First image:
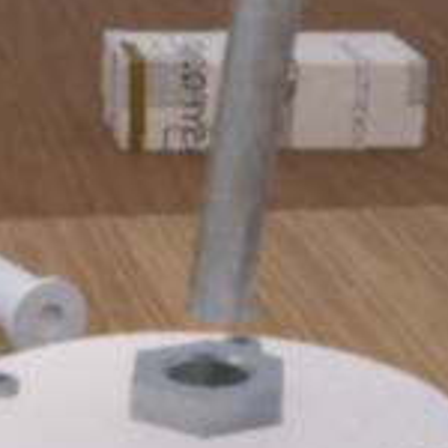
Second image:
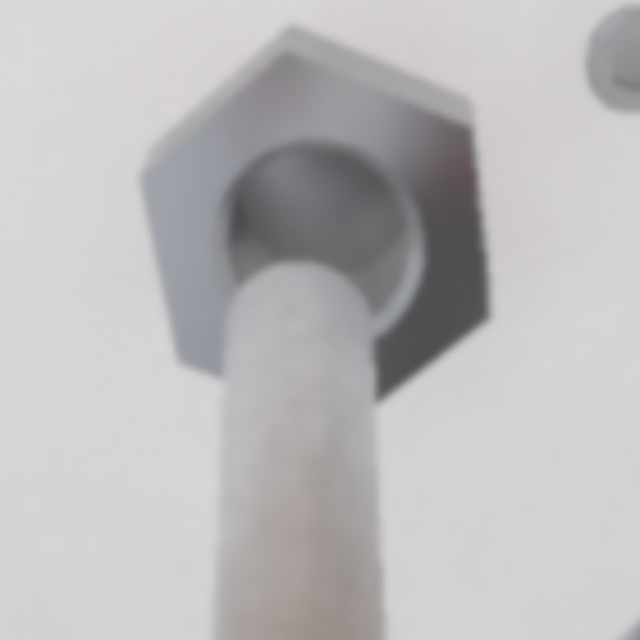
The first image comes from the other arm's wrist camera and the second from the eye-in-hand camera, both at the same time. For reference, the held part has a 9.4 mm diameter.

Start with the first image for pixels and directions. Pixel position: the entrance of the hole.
[208, 369]

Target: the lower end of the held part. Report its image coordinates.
[216, 311]

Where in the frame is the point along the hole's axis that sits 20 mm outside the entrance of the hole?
[213, 239]

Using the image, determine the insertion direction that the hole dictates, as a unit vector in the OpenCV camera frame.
[-0.06, 0.93, 0.37]

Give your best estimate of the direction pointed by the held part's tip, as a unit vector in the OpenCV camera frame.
[-0.17, 0.91, 0.37]

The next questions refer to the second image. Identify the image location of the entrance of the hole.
[317, 249]

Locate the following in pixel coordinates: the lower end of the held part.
[299, 332]

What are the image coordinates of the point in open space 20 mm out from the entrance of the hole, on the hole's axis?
[297, 372]

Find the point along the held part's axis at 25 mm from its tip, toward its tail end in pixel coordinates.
[299, 551]

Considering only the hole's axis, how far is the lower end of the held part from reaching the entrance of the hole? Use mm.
9.7 mm

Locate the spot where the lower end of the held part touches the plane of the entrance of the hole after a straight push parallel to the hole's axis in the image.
[308, 275]

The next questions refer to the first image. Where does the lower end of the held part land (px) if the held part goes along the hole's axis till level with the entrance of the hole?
[214, 373]

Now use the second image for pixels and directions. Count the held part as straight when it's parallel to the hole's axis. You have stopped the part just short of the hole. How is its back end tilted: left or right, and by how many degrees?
Right, 5°

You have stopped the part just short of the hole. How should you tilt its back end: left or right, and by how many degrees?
Left, 5°

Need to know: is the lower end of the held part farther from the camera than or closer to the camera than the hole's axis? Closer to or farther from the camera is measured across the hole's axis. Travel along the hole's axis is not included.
Farther

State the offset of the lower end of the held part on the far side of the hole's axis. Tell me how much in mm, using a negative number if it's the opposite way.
1.8

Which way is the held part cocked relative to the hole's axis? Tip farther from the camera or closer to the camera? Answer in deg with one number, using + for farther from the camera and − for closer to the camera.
-5

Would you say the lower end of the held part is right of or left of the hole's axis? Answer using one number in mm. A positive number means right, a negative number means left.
-0.3

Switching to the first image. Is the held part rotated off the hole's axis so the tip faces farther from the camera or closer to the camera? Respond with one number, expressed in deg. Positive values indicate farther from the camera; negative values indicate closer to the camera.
1
